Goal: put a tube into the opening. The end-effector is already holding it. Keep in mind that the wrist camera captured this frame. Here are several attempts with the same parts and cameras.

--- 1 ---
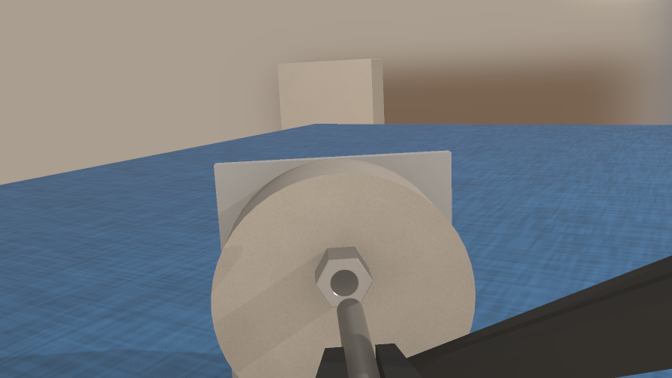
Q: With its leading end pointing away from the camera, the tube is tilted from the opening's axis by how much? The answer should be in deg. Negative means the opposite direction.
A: -1
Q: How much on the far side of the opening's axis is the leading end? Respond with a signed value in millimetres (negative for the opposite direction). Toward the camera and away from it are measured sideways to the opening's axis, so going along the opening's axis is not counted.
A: -0.1
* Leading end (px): (349, 310)
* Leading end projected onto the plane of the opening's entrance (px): (344, 283)

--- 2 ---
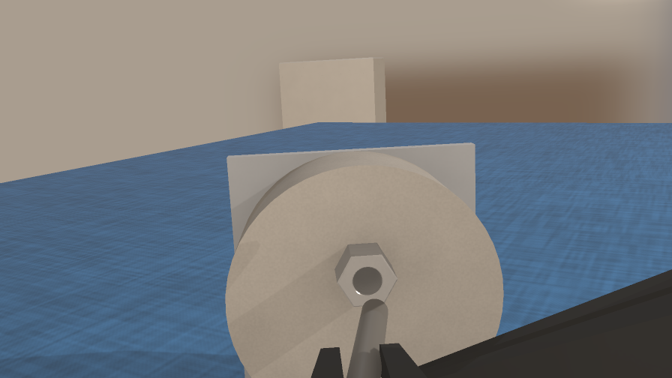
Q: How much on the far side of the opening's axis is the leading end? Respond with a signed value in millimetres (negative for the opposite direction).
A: 3.9
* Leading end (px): (375, 311)
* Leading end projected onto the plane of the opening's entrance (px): (370, 294)

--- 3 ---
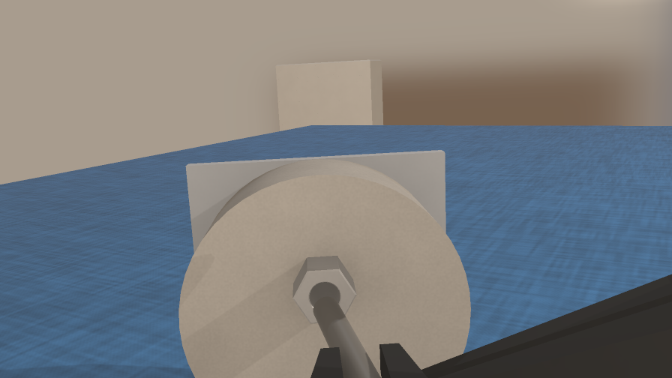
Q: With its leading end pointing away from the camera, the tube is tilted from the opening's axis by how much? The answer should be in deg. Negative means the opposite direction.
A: -3
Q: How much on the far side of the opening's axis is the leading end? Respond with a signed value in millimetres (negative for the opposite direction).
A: 1.7
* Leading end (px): (326, 309)
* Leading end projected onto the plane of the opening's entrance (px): (325, 303)

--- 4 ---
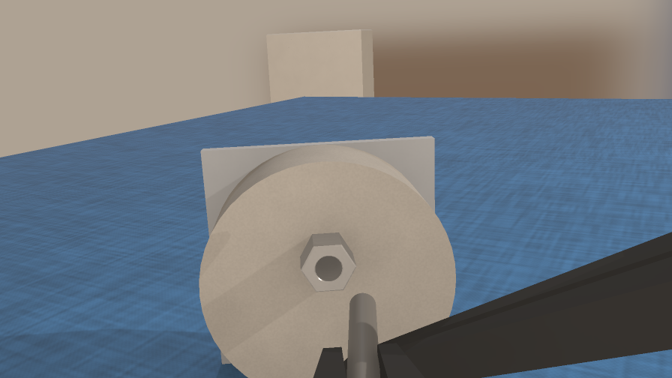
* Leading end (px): (362, 305)
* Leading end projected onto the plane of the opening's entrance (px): (352, 266)

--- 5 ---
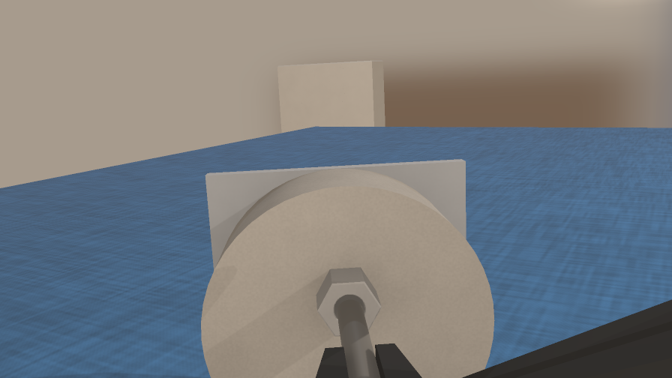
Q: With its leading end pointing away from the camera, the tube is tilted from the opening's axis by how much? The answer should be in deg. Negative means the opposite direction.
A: 0
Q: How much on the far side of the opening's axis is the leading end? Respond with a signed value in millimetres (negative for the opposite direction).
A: 0.0
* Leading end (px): (350, 312)
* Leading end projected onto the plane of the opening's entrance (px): (349, 309)
